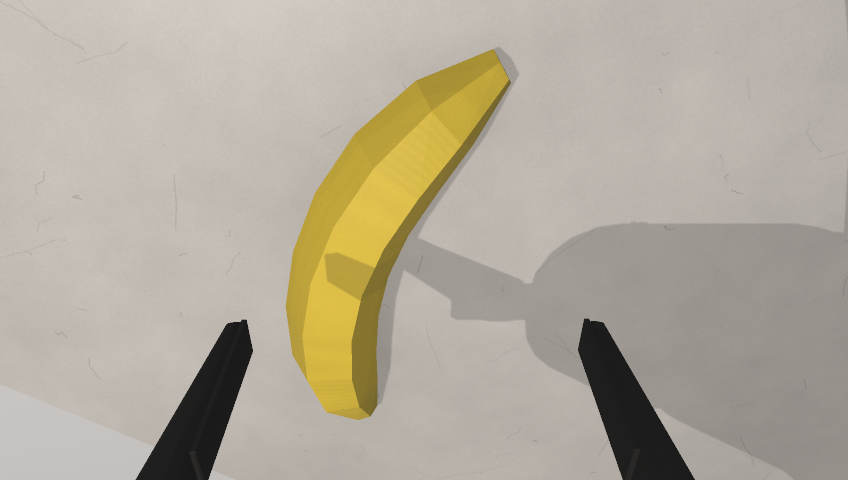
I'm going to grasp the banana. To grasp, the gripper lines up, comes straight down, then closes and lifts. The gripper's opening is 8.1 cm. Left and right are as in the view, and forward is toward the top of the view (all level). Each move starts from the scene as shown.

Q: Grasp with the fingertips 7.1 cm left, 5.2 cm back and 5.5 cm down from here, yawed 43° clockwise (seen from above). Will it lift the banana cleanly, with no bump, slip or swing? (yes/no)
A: no

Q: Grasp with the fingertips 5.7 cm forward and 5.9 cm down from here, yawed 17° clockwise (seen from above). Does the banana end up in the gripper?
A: No.

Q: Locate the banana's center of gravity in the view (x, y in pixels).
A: [360, 267]

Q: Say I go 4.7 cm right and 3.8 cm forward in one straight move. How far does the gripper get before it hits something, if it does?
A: All the way

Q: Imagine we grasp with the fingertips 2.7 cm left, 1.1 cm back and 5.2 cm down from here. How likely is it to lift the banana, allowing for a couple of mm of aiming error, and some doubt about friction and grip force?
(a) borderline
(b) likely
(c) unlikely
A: c

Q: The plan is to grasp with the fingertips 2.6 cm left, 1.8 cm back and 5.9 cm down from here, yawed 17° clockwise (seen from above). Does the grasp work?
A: Yes.

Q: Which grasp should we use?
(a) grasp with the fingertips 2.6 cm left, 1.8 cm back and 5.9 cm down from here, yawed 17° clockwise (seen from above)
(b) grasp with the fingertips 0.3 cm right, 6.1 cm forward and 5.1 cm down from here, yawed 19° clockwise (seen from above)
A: (a)
